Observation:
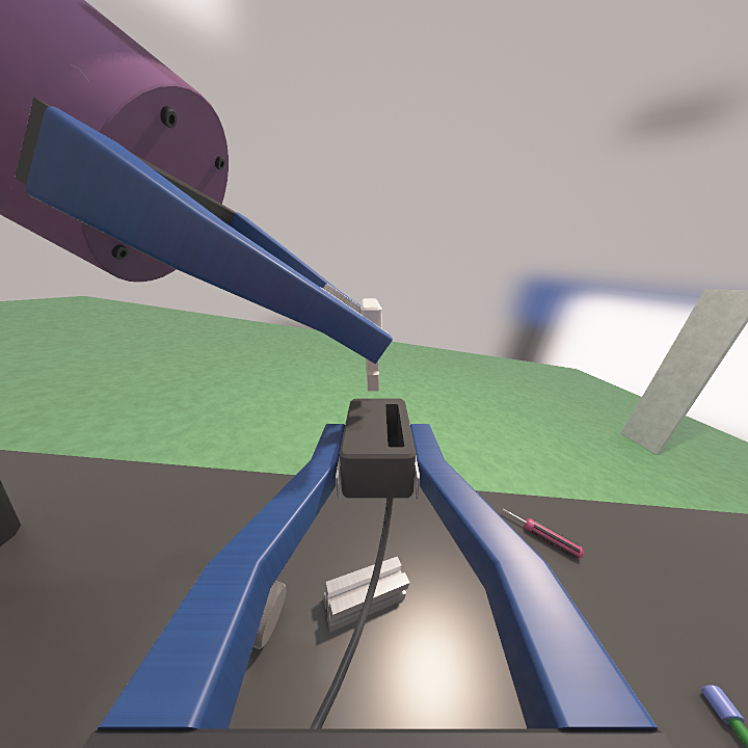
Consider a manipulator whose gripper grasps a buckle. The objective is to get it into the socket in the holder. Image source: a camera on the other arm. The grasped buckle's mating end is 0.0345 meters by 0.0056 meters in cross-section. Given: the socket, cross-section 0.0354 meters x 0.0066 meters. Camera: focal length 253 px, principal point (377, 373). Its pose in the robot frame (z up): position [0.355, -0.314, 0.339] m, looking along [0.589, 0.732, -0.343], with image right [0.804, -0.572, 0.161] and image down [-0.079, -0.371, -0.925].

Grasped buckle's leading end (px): (372, 378)
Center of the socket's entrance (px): (393, 422)
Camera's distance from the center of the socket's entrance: 11.8 cm
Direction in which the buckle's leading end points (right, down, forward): [0.01, 0.93, 0.37]
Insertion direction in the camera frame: [0.00, 0.93, 0.37]

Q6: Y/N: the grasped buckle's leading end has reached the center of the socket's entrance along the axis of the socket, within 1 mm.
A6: No
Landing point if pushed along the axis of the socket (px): (372, 398)

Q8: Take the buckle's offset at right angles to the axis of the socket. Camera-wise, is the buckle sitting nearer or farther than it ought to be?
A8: farther

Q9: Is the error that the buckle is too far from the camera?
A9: Yes

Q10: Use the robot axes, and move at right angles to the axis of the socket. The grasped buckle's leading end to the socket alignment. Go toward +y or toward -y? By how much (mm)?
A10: 26 mm -y

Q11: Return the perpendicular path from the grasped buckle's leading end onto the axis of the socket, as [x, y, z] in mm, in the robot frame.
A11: [-5.4, -25.5, 1.1]

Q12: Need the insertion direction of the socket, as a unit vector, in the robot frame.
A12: [0.14, -0.07, -0.99]

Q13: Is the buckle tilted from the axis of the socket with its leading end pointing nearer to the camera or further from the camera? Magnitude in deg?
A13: 0°

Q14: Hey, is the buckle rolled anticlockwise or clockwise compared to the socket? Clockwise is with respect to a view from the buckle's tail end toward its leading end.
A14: Anticlockwise

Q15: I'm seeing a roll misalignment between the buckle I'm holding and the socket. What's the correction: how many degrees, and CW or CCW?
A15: 3° CW

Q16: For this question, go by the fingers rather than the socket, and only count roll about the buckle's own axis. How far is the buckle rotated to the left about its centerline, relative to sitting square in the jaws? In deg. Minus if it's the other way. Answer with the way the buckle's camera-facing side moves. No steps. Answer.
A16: 4
